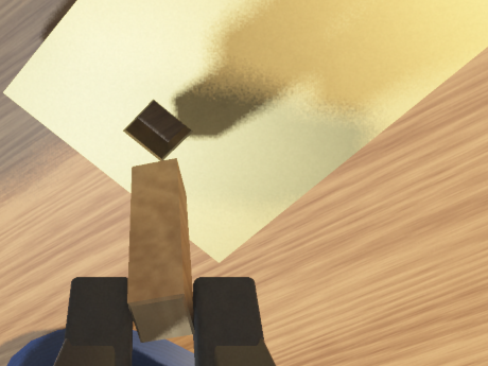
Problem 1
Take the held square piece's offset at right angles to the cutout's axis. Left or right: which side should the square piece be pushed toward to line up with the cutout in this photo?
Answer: left
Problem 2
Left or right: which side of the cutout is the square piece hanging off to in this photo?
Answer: right
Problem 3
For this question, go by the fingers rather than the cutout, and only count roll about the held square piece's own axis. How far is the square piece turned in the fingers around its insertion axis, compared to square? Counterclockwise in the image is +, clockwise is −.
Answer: 13.2°
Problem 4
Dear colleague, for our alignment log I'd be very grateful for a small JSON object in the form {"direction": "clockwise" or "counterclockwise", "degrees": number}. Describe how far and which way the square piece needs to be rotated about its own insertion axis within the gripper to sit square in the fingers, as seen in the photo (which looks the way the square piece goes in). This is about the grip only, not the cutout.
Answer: {"direction": "clockwise", "degrees": 13.2}
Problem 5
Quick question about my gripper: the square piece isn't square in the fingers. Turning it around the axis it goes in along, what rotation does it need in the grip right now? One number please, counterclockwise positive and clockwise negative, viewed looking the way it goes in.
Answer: -13.2°
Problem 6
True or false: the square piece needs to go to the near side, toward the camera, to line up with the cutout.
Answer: True
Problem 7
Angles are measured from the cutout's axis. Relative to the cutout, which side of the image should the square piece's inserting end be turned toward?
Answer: Right
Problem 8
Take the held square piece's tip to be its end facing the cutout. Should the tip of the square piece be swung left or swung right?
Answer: It should be swung right.
